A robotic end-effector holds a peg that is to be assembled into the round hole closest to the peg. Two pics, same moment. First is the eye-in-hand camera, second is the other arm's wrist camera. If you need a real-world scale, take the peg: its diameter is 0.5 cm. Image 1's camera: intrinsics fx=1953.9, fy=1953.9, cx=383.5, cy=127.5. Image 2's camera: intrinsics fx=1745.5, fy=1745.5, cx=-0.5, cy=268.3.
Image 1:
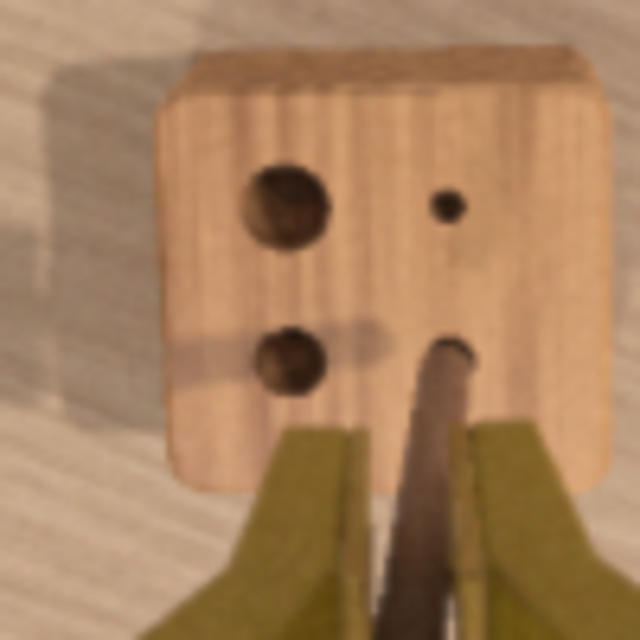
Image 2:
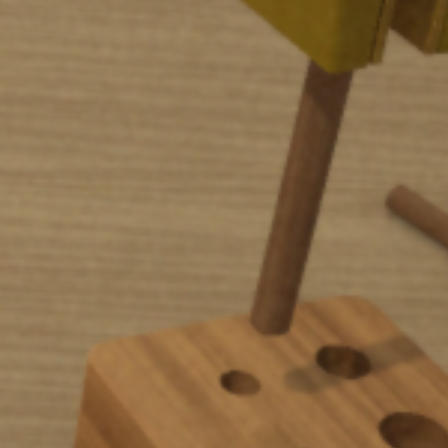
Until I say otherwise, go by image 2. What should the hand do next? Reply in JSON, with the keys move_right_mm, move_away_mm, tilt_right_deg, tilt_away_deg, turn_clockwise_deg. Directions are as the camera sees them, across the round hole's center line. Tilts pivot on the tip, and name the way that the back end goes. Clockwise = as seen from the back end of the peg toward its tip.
{"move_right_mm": -1.9, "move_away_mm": 2.0, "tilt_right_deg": -1, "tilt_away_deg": -2, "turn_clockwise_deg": 0}
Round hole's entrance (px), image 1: x=449, y=361
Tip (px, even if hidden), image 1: x=445, y=368
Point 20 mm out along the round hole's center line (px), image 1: x=446, y=434
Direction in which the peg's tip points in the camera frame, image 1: [0.08, -0.22, 0.97]
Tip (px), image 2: x=268, y=328
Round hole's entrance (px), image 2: x=240, y=383
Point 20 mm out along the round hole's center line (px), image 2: x=270, y=248
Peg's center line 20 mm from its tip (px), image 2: x=303, y=182
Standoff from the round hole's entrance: 10.2 mm
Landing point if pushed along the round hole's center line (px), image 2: x=253, y=395
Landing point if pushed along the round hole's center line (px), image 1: x=447, y=334
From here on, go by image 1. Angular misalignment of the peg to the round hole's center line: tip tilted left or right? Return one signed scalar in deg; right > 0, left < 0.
2
